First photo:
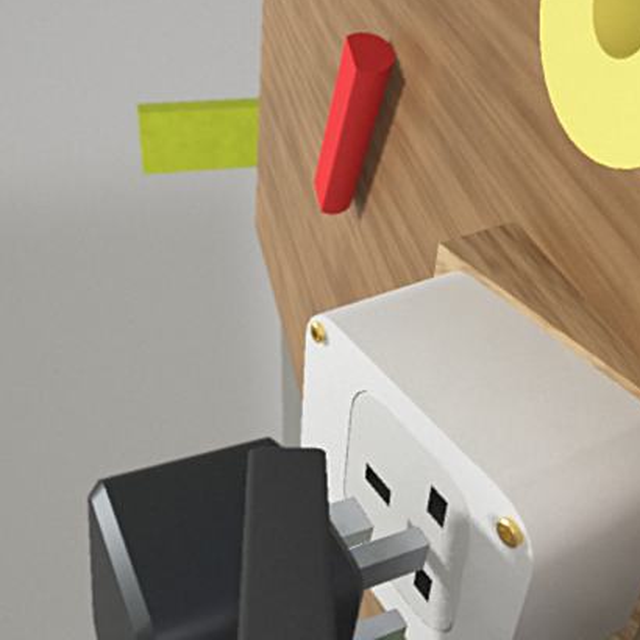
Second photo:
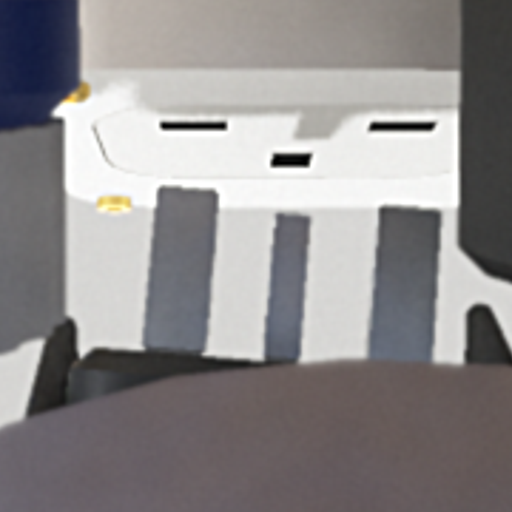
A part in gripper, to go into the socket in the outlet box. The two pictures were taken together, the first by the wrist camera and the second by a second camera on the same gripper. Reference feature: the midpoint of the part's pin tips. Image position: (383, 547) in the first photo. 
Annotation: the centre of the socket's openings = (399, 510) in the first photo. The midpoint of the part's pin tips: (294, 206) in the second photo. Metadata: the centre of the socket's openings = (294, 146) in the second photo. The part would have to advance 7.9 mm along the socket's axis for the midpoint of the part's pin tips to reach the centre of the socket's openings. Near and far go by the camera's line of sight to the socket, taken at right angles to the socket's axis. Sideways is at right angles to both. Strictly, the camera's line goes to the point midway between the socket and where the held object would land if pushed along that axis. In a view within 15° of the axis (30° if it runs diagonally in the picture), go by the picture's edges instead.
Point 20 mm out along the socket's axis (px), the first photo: (312, 551)
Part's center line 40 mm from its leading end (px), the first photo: (179, 616)
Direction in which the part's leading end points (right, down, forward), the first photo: [0.90, -0.14, 0.41]
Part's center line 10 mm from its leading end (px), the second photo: (287, 301)
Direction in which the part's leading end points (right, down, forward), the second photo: [0.08, -0.98, 0.17]
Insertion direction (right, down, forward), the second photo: [0.00, -0.97, 0.24]
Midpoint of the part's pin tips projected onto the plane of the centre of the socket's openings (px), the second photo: (294, 134)
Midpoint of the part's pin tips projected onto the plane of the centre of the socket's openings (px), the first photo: (417, 530)
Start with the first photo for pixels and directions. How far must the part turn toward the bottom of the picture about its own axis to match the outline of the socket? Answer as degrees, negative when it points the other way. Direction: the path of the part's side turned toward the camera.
0
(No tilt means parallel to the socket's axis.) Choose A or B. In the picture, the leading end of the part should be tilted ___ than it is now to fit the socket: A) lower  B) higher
B
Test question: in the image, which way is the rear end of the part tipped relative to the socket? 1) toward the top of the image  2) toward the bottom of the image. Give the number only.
1
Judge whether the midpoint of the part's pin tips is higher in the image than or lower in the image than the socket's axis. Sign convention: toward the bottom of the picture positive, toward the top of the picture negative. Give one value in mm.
4.8
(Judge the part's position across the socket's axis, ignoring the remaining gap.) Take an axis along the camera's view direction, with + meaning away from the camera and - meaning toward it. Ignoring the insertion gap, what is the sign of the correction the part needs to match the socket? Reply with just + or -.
+
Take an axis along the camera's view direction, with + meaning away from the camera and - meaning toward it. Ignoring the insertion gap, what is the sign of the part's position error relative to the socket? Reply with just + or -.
-
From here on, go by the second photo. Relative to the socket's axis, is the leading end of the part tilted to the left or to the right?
Right
